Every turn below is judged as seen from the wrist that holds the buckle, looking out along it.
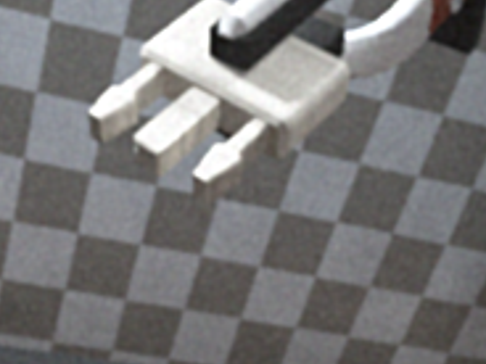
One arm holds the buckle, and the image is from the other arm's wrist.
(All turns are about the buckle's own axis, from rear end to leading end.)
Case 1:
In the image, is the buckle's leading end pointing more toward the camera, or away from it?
toward
